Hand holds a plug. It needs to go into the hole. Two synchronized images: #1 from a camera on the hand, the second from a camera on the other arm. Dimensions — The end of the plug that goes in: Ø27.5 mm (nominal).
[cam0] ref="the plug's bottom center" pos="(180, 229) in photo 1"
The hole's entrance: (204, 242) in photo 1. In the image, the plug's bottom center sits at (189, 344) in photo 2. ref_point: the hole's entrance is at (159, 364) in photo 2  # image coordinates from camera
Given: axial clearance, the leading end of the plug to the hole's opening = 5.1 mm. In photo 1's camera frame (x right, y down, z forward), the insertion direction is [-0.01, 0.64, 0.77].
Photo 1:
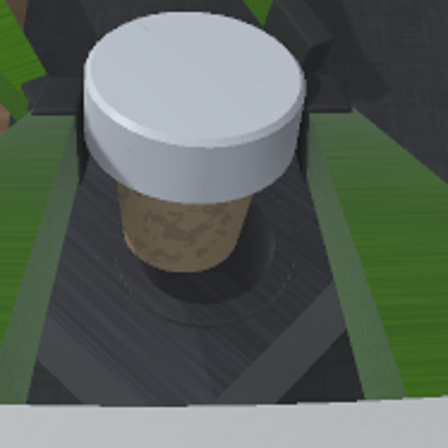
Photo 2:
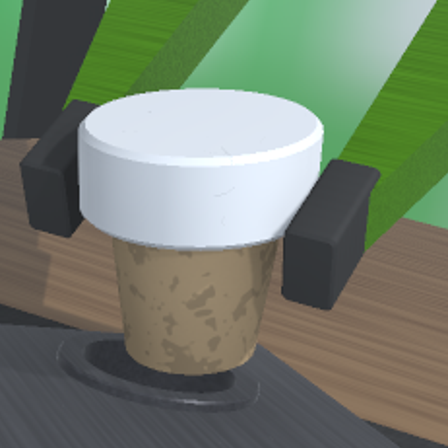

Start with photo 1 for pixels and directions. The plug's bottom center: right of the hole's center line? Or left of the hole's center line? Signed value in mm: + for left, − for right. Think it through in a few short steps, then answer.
Bottom at (180, 229), hole at (204, 242)
Gap along the axis ≈ 5.1 mm
Pushed straight in, it lands at (181, 242)
Its miss has a component of 23.7 px left
Scale that way ≈ 4.96 px/mm
Offset = 23.7 / 4.96 = 4.8 mm
Answer: 4.8
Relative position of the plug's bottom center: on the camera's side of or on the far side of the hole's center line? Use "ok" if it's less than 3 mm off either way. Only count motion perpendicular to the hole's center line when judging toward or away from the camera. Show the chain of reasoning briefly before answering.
Photo 1: bottom at (180, 229), hole at (204, 242)
Photo 2: bottom at (189, 344), hole at (159, 364)
Let g be the gap along the axis, d the offset away from photo 1's camera, and s the offset to the right in photo 1
s ≈ -4.8 mm
In photo 1 it looks 2.3 mm out along the axis: 0.5 g + 0.86 d + 0.02 s = 2.3
In photo 2 it looks 4.5 mm out along the axis: 0.96 g - 0.26 d + 0.1 s = 4.5
Solving: g = 5.1 mm, d = -0.2 mm
Answer: ok
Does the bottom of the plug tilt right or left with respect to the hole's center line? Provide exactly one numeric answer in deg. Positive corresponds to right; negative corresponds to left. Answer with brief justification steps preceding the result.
Bottom at (180, 229)
30 mm back along its center line: (192, 111)
If it were straight, that would be at (177, 140)
The difference has a component of 14.4 px right
At about 5.69 px/mm, that's 14.4 / 5.69 = 2.5 mm
Its upper end leans asin(2.5 / 30) = 5° that way, so its bottom points left
Answer: -5
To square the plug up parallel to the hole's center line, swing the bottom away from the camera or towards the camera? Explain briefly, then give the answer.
If it were straight, the plug would be seen about 31° from end-on
It's seen about 45° from end-on
Its upper end leans 45 - 31 = 14° away from the camera, so its bottom points towards the camera
Answer: away
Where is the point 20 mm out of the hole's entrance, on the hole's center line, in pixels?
(205, 187)
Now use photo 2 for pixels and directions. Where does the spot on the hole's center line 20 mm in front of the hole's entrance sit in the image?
(182, 254)
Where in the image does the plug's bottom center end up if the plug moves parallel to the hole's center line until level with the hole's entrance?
(183, 372)
